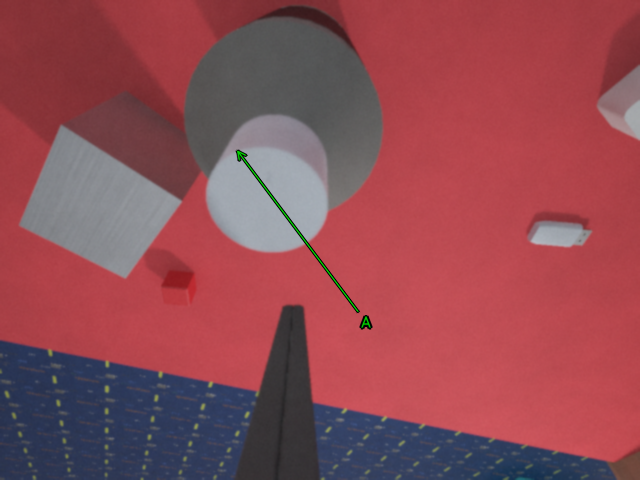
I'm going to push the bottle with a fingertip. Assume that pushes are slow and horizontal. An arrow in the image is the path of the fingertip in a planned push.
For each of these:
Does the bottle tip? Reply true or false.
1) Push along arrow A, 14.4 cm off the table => true
